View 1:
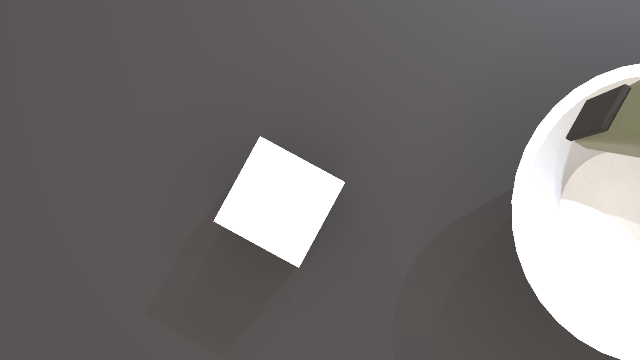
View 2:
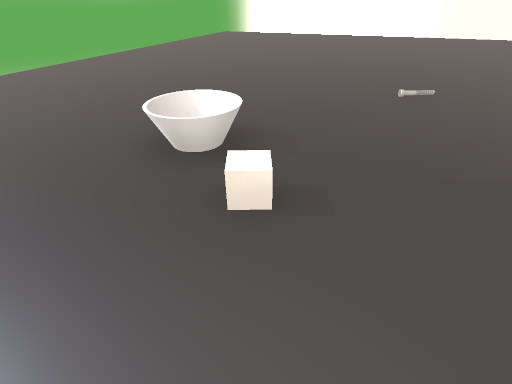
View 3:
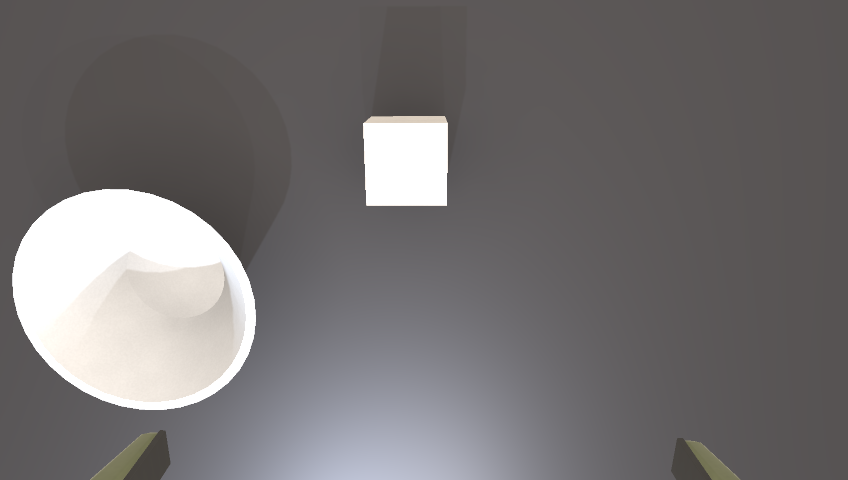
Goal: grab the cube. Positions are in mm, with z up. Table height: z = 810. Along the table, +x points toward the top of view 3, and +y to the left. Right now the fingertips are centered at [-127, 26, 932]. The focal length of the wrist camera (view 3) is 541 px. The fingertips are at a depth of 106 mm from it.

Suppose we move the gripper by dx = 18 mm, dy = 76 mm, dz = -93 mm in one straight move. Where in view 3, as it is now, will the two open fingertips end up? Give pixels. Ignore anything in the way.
[65, 226] and [348, 230]

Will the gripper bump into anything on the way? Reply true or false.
true

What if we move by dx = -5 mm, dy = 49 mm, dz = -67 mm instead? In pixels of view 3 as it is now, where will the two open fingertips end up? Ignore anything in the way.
[114, 318] and [425, 323]

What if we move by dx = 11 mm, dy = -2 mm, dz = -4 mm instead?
[178, 386] and [681, 394]

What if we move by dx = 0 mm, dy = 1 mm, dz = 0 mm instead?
[161, 446] and [665, 454]

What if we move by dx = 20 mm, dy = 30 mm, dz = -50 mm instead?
[131, 263] and [492, 269]

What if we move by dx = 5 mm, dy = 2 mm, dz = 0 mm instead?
[156, 422] and [669, 430]

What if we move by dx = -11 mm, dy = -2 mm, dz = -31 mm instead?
[238, 402] and [622, 408]

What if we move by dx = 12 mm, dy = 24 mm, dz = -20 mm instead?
[95, 343] and [534, 349]
